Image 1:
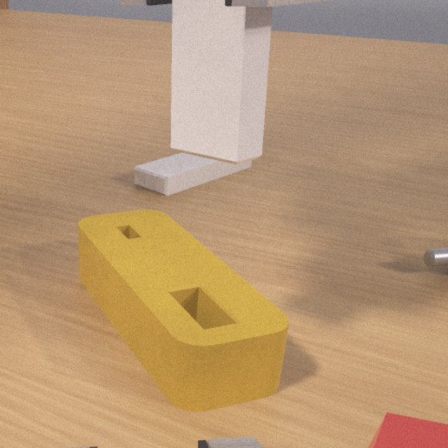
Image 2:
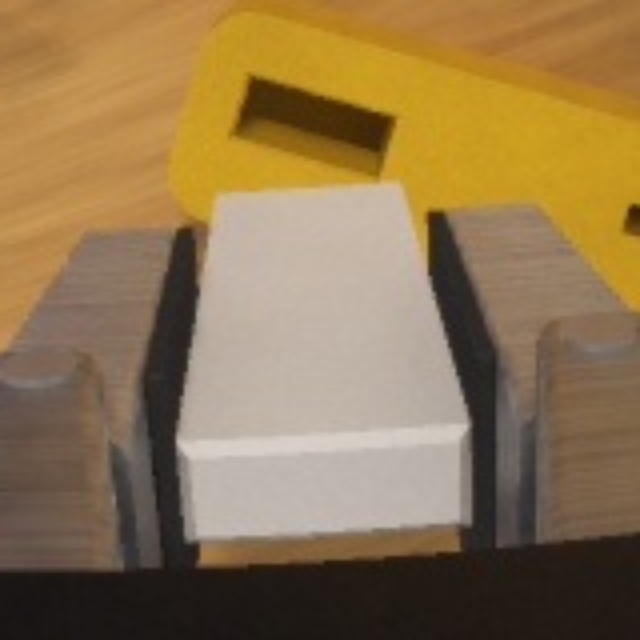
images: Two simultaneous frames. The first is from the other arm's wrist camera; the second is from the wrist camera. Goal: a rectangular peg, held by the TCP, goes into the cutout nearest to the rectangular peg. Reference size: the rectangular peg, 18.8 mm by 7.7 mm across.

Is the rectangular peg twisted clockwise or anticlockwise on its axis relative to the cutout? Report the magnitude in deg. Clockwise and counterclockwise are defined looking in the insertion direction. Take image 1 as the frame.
20° anticlockwise
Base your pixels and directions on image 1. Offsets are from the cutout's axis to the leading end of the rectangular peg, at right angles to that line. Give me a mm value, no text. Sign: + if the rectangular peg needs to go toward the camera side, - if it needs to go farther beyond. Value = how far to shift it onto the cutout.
1.6
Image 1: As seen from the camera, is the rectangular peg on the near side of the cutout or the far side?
far
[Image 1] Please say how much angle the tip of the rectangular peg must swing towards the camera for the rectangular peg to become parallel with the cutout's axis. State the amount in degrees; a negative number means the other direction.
-3
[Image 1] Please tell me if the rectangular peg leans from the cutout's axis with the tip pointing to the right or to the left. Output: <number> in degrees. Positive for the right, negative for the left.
+3
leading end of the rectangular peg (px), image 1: (214, 155)
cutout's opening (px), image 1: (201, 305)
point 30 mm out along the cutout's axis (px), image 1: (212, 182)
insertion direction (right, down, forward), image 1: [0.00, 0.85, 0.52]
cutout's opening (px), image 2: (315, 128)
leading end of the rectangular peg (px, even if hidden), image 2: (310, 221)
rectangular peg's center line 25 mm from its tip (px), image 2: (315, 310)
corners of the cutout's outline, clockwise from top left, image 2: (250, 76), (397, 119), (378, 180), (232, 137)
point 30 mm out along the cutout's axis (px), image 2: (302, 195)
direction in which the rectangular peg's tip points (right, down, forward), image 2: [0.05, -0.15, 0.99]
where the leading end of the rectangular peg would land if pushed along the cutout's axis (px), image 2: (324, 137)
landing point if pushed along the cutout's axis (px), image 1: (201, 301)
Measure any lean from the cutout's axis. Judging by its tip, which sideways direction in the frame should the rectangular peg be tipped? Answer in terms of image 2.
Right
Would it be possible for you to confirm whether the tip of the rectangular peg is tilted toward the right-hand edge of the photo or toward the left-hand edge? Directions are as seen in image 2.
It is tilted toward the left-hand edge.
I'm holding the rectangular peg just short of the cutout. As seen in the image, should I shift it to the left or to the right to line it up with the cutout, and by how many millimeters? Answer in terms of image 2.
To the left, 1.2 mm
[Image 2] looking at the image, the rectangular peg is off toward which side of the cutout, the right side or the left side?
the right side
